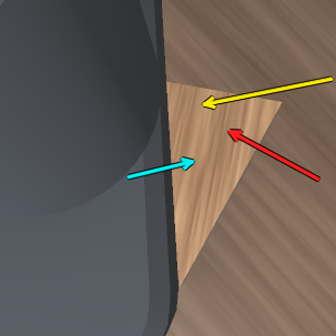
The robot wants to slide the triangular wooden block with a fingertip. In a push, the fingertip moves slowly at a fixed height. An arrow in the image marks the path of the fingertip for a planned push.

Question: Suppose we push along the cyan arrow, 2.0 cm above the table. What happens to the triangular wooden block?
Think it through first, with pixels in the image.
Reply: The push goes from [128, 176] to [192, 161].
In the image, it goes mostly right.
The center of mass is at [206, 159].
The push's line passes through the center of mass.
Pushing right, through the center of mass, slides it with almost no turn.
Answer: It slides along with almost no turn.
